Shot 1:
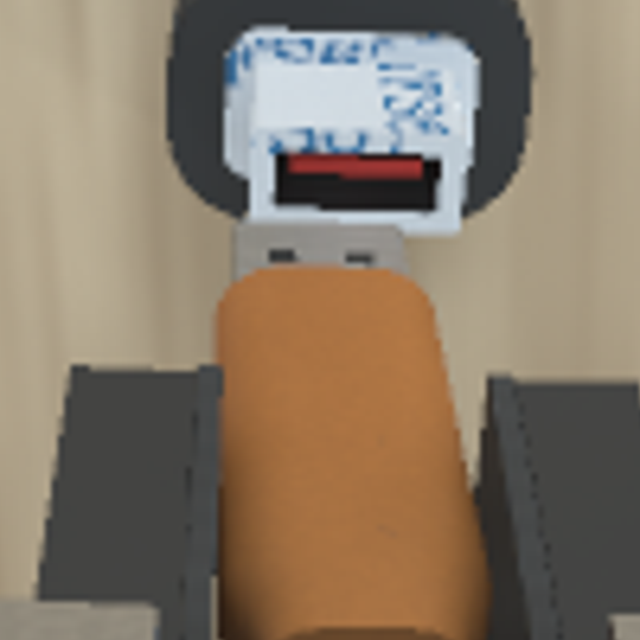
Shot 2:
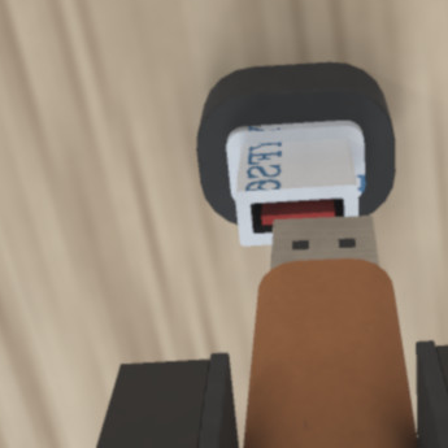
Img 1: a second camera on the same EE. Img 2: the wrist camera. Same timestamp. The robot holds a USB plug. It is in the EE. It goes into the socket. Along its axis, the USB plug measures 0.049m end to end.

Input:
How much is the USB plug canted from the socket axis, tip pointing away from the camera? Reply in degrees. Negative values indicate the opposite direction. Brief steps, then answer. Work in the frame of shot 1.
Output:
Tip at (314, 248)
30 mm back along its center line: (340, 479)
If it were straight, that would be at (325, 478)
The difference has a component of 1.6 px further from the camera
At about 14.1 px/mm, that's 1.6 / 14.1 = 0.1 mm
Its rear end leans asin(0.1 / 30) = 0° that way
So: 0

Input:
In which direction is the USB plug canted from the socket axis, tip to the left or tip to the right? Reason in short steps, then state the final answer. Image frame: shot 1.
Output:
Tip at (314, 248)
30 mm back along its center line: (340, 479)
If it were straight, that would be at (325, 478)
The difference has a component of 14.7 px to the right
At about 17.21 px/mm, that's 14.7 / 17.21 = 0.9 mm
Its rear end leans asin(0.9 / 30) = 2° that way, so its tip points to the left
So: left

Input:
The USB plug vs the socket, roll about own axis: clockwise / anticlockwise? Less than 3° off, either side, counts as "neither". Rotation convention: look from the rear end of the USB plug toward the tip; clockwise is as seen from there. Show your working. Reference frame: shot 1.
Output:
Across its tip, its midline runs from (230, 246) to (398, 250)
Matched to the socket, that would run from (230, 246) to (398, 250)
So it's rolled about 0°
So: neither

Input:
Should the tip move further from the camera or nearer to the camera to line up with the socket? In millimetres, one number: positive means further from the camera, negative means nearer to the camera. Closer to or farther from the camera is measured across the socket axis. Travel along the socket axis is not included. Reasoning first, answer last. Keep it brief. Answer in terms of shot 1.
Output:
Shot 1: tip at (314, 248), socket at (357, 182)
Shot 2: tip at (324, 232), socket at (298, 215)
Let g be the gap along the axis, d the offset away from shot 1's camera, and s the offset to the right in shot 1
s ≈ -3.4 mm
In shot 1 it looks 4.4 mm out along the axis: 0.43 g + 0.9 d + 0.02 s = 4.4
In shot 2 it looks 2.0 mm out along the axis: 0.54 g - 0.83 d + 0.13 s = 2.0
Solving: g = 7.0 mm, d = 1.6 mm
So: -1.6
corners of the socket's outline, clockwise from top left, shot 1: (275, 150), (442, 155), (437, 213), (272, 207)
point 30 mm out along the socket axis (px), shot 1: (376, 389)
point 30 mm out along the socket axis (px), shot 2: (302, 389)
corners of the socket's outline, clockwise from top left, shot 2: (249, 203), (344, 197), (345, 228), (252, 234)
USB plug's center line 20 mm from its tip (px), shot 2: (327, 349)
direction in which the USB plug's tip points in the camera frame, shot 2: [0.02, -0.37, 0.93]
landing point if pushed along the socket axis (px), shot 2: (321, 201)
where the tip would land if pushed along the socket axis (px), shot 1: (312, 205)

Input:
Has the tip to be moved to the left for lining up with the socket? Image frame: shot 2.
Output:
yes
